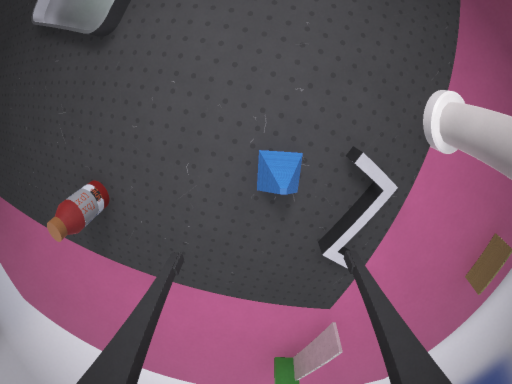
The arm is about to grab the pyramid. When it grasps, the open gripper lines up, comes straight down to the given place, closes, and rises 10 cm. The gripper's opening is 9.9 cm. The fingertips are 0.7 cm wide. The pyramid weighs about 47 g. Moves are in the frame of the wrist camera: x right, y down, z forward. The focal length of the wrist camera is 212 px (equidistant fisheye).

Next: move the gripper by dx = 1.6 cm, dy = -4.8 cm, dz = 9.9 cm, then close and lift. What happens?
It's held firmly, and lifts cleanly.

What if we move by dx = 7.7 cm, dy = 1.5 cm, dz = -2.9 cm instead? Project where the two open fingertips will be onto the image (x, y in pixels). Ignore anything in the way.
[320, 301] and [454, 272]

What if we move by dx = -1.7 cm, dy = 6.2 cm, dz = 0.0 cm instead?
[170, 331] and [310, 337]

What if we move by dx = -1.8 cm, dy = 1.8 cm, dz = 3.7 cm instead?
[179, 262] and [302, 264]

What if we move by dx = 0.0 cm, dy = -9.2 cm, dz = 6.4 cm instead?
[206, 133] and [315, 132]
